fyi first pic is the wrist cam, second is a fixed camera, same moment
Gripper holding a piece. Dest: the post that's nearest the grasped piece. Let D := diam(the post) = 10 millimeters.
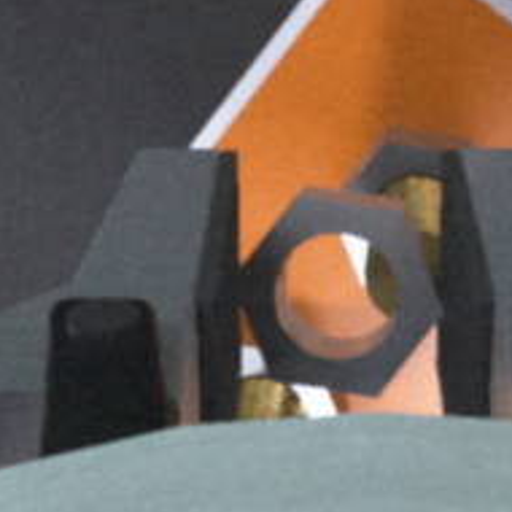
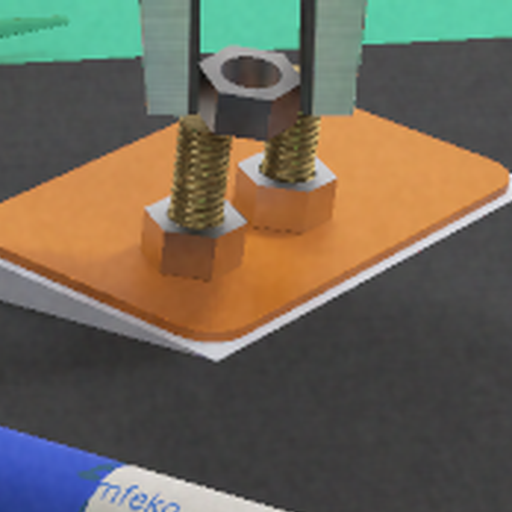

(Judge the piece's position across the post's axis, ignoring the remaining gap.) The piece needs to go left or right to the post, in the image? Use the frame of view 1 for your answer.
Right
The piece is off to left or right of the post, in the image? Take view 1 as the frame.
Left
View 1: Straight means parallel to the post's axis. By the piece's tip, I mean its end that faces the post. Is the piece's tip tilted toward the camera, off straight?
No.
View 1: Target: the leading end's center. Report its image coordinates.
[344, 279]
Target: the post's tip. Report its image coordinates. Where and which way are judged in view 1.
[415, 277]
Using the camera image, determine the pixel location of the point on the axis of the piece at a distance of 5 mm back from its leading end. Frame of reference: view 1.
[339, 289]
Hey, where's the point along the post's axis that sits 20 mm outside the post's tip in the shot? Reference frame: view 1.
[411, 356]
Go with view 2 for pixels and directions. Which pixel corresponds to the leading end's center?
[244, 115]
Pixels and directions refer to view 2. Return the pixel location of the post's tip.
[206, 118]
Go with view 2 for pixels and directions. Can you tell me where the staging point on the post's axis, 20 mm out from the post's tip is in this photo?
[219, 9]
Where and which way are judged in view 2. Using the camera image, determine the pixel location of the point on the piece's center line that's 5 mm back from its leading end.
[248, 90]
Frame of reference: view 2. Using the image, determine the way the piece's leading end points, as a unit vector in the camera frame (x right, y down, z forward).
[-0.08, 0.74, 0.67]
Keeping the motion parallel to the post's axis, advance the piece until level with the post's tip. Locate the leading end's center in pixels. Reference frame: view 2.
[243, 122]
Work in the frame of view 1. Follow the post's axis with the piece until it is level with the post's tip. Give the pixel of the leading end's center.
[345, 274]
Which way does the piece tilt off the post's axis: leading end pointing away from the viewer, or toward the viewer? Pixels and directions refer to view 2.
away
